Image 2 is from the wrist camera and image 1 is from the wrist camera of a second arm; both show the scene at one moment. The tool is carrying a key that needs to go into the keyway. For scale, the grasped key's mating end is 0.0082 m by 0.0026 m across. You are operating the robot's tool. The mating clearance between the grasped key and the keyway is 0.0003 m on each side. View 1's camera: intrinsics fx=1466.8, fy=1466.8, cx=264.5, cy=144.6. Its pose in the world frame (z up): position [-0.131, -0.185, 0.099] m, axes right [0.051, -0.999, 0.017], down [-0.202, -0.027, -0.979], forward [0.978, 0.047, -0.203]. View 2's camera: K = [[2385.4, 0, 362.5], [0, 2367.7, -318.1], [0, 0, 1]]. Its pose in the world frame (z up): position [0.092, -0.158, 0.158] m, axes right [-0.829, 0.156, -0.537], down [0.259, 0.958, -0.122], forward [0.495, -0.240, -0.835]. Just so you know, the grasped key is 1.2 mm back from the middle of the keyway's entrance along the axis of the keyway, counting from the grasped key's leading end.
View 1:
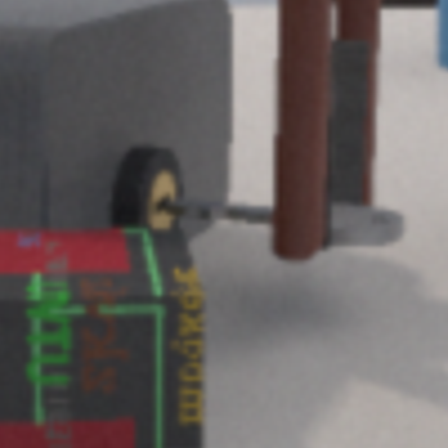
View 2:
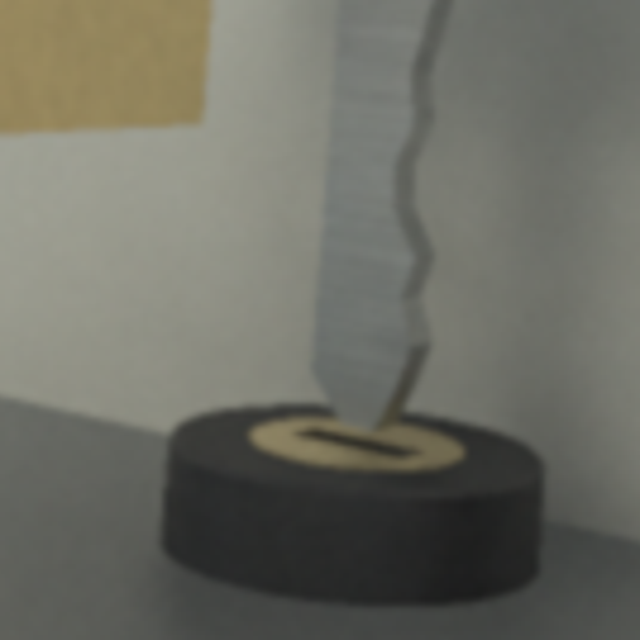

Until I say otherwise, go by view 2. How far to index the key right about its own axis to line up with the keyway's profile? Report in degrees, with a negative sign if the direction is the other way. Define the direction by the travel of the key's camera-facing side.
2
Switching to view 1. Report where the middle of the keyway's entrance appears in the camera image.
(162,203)
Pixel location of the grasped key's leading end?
(166,206)
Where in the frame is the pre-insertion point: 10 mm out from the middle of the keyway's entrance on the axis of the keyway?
(204,208)
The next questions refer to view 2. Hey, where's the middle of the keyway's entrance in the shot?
(357,443)
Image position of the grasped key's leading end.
(368,425)
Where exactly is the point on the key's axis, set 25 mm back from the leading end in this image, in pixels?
(396,48)
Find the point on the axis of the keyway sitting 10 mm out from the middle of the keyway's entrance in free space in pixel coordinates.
(368,291)
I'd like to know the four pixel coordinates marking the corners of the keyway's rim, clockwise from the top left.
(288,435), (315,428), (427,452), (401,460)
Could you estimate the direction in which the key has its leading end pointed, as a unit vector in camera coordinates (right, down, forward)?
[-0.08, 0.99, -0.10]
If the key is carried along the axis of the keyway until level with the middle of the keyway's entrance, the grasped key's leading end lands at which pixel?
(367,444)
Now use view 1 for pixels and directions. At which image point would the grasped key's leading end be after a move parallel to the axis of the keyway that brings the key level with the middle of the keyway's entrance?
(161,206)
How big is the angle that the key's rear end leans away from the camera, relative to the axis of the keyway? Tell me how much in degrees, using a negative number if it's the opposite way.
0
